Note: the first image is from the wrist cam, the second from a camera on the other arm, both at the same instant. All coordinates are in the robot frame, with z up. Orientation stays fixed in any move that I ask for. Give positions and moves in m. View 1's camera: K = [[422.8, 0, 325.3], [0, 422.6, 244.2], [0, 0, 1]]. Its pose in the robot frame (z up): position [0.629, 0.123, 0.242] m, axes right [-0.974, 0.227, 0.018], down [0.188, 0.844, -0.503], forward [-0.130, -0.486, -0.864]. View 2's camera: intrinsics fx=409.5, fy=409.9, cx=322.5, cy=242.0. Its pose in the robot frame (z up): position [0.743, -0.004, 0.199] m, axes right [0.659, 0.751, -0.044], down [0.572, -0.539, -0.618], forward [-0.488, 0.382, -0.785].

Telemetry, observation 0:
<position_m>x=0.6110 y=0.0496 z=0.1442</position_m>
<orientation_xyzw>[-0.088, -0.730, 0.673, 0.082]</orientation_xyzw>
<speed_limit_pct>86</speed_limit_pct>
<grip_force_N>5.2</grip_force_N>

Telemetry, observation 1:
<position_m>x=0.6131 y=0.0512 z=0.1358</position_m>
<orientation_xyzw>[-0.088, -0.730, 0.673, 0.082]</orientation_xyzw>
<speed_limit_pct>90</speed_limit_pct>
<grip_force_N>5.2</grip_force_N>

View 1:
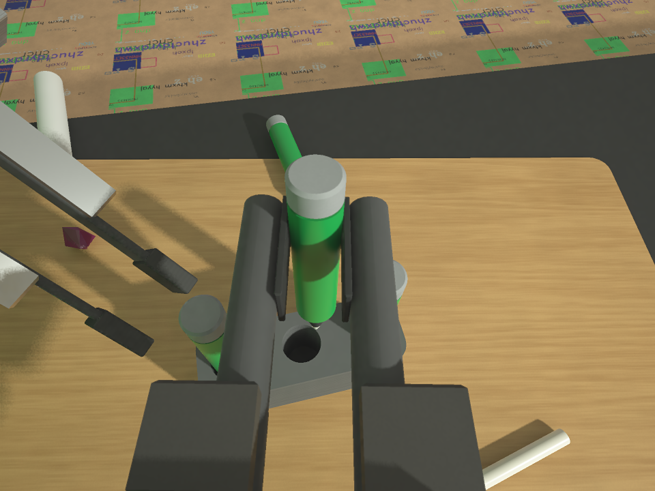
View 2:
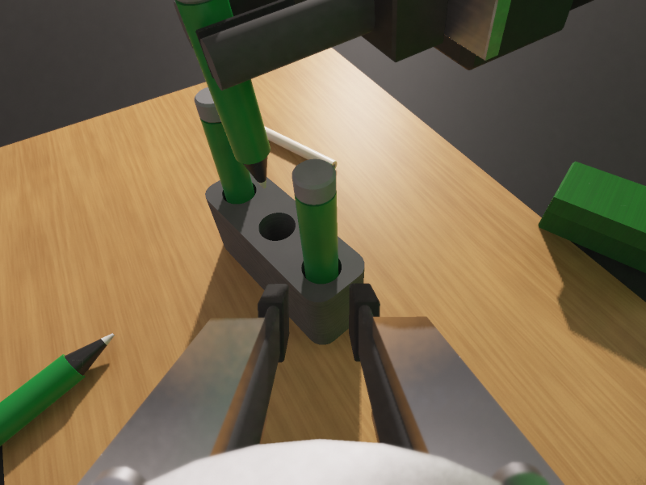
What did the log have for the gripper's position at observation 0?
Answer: x=0.6110 y=0.0496 z=0.1442
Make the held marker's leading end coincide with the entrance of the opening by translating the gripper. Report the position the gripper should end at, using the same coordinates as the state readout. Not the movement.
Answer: x=0.6200 y=0.0500 z=0.1144
